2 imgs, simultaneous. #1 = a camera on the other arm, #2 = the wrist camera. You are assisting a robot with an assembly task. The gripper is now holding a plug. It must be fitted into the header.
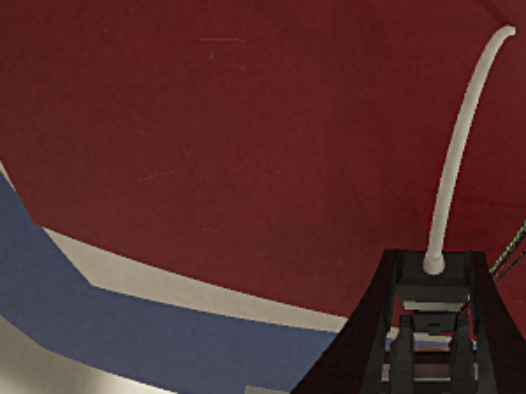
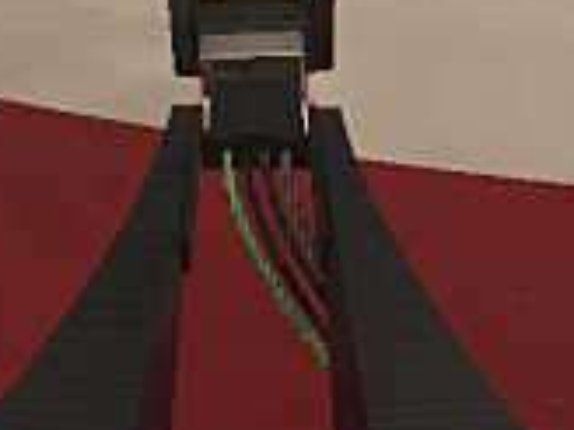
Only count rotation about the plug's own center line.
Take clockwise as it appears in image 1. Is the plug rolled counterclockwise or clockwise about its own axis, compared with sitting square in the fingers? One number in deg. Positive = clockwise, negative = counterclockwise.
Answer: 0
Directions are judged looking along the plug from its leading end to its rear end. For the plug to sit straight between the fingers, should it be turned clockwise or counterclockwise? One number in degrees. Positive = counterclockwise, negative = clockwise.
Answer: 0
